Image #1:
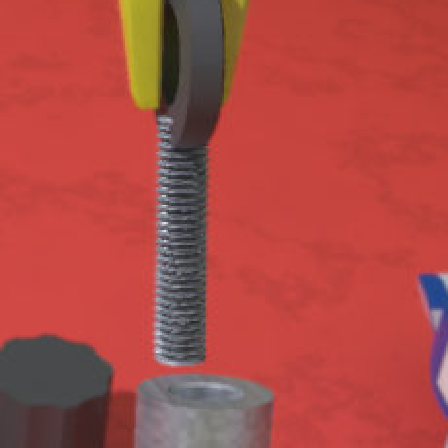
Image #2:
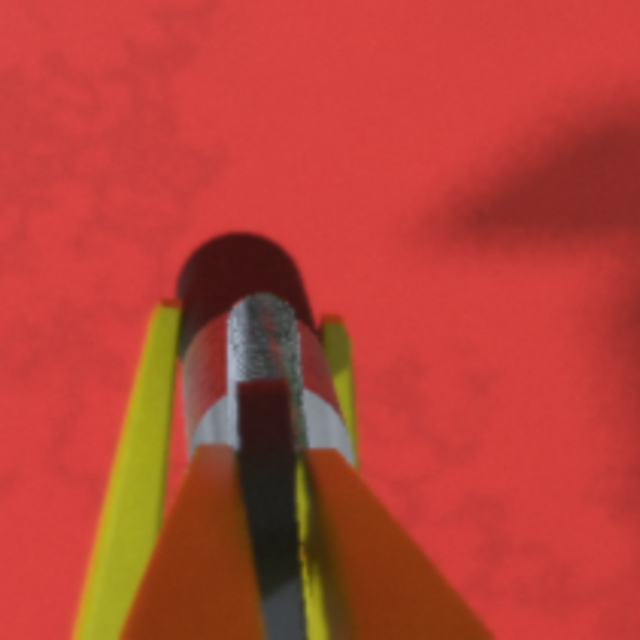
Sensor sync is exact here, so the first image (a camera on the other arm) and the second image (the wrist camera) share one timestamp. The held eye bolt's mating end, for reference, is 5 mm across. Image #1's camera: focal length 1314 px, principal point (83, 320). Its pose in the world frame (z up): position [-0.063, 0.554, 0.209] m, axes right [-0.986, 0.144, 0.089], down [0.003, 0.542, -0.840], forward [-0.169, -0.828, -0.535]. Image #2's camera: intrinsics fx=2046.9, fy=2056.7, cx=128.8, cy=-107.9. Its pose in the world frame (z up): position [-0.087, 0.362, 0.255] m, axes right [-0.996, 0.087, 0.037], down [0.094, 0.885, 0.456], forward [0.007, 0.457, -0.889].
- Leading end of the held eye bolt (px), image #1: (180, 359)
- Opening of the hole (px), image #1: (205, 391)
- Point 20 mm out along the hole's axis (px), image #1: (217, 158)
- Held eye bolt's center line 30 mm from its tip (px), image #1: (185, 33)
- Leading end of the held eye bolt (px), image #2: (262, 324)
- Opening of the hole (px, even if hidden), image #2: (270, 462)
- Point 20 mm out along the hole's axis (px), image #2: (294, 589)
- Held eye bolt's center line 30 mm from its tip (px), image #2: (274, 543)
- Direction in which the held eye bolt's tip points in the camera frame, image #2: [0.04, -0.20, 0.98]
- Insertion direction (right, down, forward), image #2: [0.00, -0.11, 0.99]
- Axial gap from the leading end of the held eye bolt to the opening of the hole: 0.3 mm
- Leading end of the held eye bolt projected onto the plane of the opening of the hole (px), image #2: (261, 323)
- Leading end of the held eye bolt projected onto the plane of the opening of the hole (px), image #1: (180, 362)
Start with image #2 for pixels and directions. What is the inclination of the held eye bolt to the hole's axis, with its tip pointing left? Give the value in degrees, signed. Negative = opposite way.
-3
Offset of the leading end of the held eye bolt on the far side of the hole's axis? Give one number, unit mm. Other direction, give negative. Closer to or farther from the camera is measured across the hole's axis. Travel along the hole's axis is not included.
-10.0
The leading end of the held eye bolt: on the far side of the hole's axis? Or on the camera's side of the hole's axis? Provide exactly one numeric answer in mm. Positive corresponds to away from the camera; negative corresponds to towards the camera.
-10.0
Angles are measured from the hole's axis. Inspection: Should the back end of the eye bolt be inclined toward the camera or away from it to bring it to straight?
The back end should be inclined 4° toward the camera.
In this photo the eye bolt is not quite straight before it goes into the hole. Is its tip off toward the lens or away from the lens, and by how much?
Toward the lens, 4°
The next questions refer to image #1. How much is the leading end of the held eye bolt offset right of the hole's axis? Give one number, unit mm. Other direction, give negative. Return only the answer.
-2.4
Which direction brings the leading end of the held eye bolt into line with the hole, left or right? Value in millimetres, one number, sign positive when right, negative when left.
2.4
